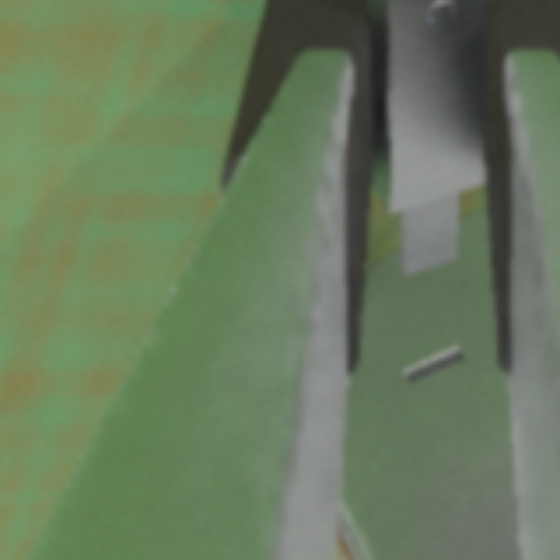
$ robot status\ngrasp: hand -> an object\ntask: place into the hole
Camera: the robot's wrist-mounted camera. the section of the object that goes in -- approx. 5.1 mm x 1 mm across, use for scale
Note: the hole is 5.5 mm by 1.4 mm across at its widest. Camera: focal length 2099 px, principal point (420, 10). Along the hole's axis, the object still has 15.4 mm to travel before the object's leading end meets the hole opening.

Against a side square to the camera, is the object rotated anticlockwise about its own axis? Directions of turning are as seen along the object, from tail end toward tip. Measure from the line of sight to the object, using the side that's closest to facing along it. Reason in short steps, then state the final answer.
Across its tip, its midline runs from (402, 272) to (454, 254)
Square to the camera, that would run from (400, 263) to (457, 263)
So it's rolled about 26° anticlockwise
=> yes
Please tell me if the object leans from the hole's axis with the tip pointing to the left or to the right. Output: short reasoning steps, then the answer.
Tip at (429, 263)
20 mm back along its center line: (429, 88)
If it were straight, that would be at (389, 101)
The difference has a component of 41.9 px to the right
At about 12.18 px/mm, that's 41.9 / 12.18 = 3.4 mm
Its tail end leans asin(3.4 / 20) = 10° that way, so its tip points to the left
=> left
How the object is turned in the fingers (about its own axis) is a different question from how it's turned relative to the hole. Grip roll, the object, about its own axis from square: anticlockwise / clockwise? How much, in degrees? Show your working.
Across its tip, its midline runs from (402, 272) to (454, 254)
Square in the fingers, that would run from (400, 263) to (457, 263)
So it's rolled about 26° anticlockwise
=> anticlockwise, 26°
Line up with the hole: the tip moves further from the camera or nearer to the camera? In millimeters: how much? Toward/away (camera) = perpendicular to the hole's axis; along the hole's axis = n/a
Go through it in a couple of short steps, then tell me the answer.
Tip at (429, 263), hole at (434, 365)
Gap along the axis ≈ 15.4 mm
Pushed straight in, it lands at (455, 373)
Its miss has a component of 13.4 px nearer to the camera
Scale that way ≈ 8.36 px/mm
Offset = 13.4 / 8.36 = 1.6 mm
=> further, 1.6 mm
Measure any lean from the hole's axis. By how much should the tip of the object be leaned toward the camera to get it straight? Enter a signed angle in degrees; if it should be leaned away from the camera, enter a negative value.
-2°
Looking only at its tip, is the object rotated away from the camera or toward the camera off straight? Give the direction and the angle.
Toward the camera, 2°
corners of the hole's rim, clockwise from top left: (405, 371), (458, 347), (464, 358), (410, 382)
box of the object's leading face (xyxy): [400, 251, 457, 276]
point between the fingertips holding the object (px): (428, 76)
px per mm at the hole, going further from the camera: 8.3
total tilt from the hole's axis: 10°
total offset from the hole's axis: 2.4 mm
